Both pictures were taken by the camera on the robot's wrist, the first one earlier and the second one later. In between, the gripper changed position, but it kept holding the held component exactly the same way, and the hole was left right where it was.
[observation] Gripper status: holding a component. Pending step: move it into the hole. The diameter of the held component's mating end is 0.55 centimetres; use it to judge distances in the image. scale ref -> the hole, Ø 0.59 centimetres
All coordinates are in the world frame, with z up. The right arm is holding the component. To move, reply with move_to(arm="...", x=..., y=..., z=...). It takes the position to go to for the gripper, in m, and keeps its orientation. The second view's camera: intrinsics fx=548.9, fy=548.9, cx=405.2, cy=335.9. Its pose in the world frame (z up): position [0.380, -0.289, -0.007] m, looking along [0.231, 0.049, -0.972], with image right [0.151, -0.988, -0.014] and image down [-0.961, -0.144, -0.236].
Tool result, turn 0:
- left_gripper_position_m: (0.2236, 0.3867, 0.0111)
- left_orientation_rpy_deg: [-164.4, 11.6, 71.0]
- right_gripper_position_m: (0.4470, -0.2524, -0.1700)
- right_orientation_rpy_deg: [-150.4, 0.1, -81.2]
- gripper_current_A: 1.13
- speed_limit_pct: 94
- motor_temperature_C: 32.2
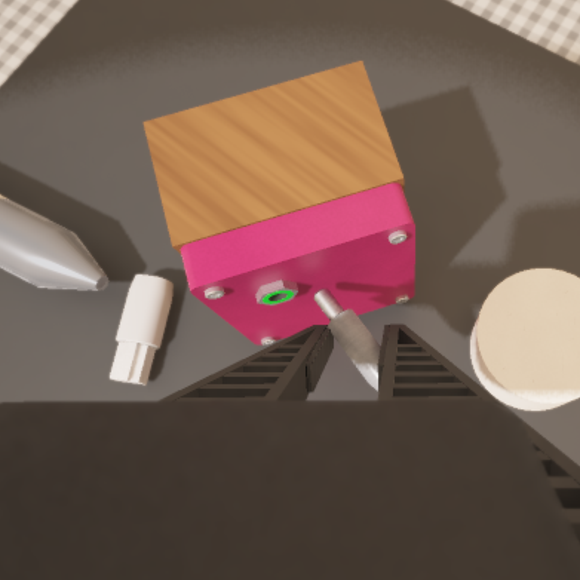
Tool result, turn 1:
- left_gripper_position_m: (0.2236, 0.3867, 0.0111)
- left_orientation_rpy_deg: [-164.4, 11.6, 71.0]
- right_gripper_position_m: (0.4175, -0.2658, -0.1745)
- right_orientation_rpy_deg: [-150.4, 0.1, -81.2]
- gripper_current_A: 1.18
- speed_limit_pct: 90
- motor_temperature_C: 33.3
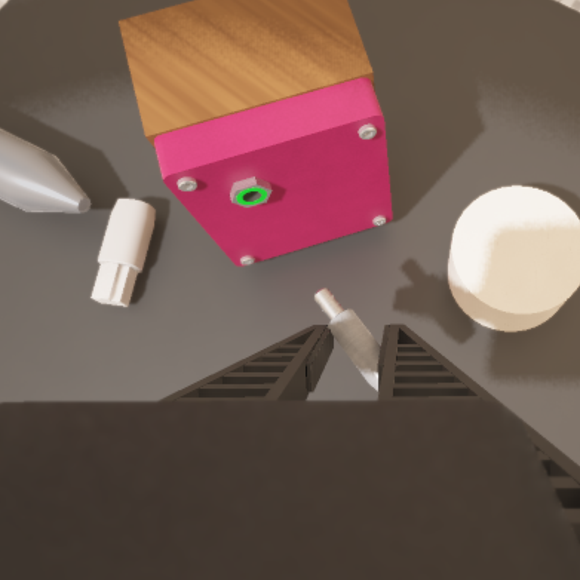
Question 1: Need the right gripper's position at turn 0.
(0.4470, -0.2524, -0.1700)
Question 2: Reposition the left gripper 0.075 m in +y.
move_to(arm="left", x=0.2236, y=0.4617, z=0.0111)
